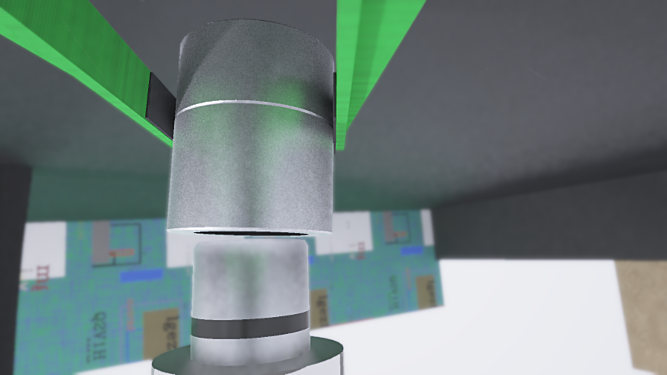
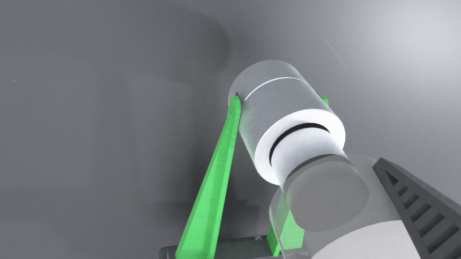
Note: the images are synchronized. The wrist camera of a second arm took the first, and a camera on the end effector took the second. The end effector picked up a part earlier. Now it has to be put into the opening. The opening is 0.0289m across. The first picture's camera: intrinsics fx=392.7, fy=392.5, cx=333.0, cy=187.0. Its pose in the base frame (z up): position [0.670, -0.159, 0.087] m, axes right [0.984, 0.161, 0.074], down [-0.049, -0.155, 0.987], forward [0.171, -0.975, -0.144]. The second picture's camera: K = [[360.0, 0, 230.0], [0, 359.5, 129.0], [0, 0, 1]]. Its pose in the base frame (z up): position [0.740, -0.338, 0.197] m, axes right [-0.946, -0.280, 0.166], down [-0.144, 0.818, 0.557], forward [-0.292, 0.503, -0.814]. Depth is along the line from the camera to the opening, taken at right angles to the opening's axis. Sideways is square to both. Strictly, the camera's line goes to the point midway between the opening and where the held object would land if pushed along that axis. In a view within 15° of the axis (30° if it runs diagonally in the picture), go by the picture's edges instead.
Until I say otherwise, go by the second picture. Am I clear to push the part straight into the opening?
No. Tilt the part's tail end 3 degrees right, pivoting on its tip. Then slide it straight in.
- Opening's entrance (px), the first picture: (252, 233)
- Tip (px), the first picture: (252, 242)
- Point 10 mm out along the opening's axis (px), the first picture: (251, 273)
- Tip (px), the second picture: (302, 153)
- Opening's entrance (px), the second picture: (300, 150)
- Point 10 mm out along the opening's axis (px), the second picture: (310, 165)
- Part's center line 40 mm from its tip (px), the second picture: (345, 230)
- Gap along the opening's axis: 2.1 mm
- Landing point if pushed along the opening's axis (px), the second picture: (300, 150)
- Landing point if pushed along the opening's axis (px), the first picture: (252, 233)
